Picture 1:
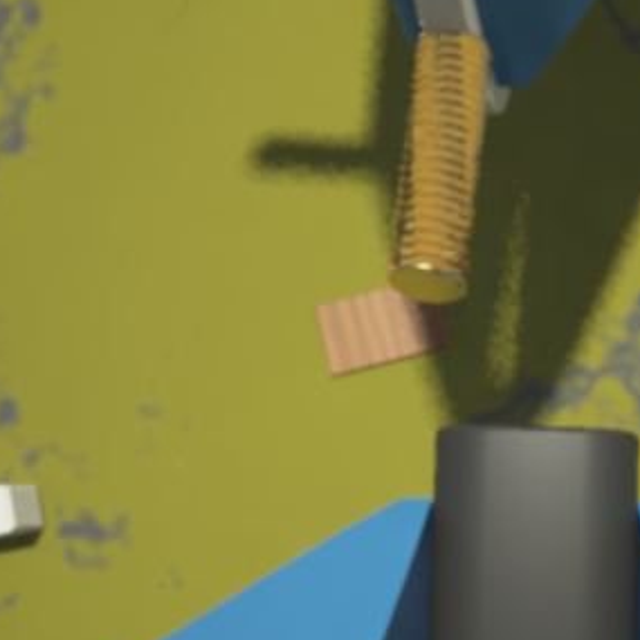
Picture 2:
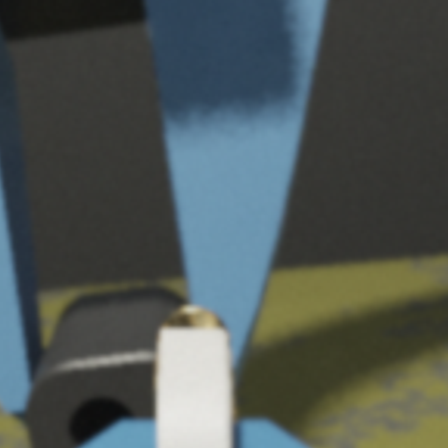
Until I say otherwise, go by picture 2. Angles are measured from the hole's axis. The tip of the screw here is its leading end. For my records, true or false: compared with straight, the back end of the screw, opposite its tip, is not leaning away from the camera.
False
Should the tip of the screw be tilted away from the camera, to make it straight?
Yes
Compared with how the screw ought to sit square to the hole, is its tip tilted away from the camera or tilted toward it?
Toward it
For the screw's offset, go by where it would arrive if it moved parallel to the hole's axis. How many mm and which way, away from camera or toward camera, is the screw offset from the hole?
15.8 mm toward the camera.
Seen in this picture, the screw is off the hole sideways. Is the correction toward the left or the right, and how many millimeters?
Toward the left, 10.3 mm
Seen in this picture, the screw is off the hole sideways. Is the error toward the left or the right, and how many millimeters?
Toward the right, 10.3 mm
